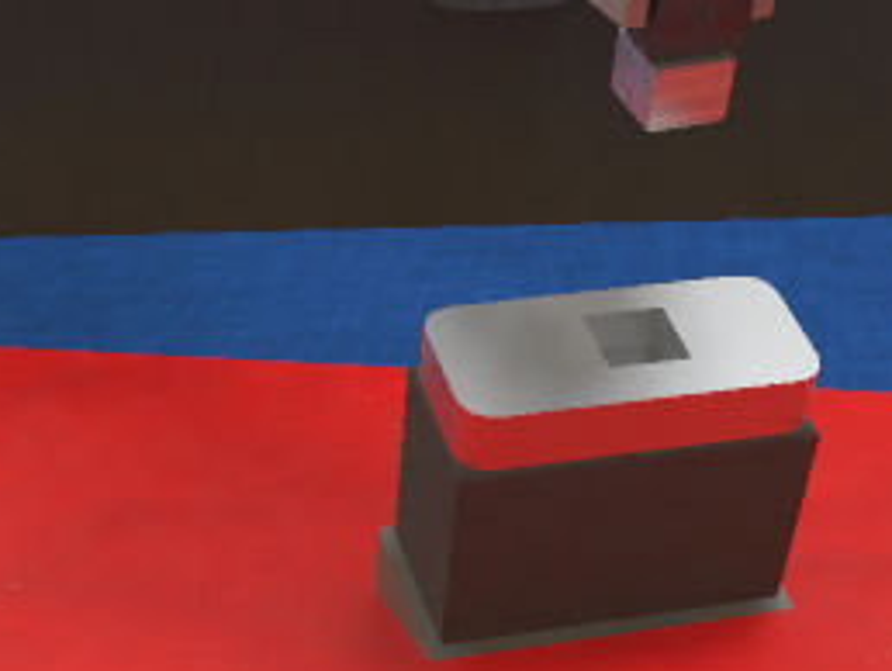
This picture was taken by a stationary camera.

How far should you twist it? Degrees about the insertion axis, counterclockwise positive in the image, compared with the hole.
-6.2
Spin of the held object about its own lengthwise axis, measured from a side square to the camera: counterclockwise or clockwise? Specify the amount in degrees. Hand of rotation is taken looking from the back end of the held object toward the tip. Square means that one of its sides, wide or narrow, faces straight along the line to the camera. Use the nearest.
counterclockwise, 31.1°
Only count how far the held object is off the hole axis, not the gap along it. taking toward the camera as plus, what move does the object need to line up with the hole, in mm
+22 mm
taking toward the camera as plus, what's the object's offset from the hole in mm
-22 mm
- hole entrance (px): (636, 337)
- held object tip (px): (666, 105)
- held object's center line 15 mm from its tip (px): (682, 12)
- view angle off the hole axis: 55.0°
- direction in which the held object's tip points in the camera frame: [-0.06, 0.66, 0.75]
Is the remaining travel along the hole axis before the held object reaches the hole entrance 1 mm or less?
no
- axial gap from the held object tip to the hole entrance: 27 mm
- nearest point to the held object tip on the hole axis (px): (663, 183)
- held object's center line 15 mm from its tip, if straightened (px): (682, 12)
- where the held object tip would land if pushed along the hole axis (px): (640, 257)
